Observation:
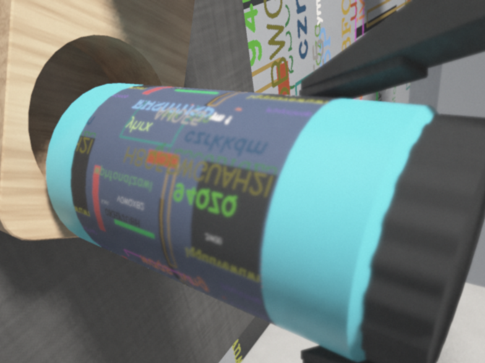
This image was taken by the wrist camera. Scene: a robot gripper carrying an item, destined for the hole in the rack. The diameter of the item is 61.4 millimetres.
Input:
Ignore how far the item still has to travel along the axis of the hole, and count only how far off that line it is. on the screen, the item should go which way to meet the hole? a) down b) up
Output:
b

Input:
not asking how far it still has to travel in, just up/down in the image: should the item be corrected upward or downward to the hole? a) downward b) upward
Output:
b

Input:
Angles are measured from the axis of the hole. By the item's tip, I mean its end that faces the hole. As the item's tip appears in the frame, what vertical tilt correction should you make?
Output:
Tip tilted down

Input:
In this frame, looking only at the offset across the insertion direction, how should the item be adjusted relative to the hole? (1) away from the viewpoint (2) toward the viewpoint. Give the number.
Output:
2

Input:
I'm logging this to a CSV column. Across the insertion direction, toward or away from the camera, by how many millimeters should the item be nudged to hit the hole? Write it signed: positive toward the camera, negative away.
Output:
3

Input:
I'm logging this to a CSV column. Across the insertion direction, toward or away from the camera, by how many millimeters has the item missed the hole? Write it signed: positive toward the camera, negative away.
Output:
-3
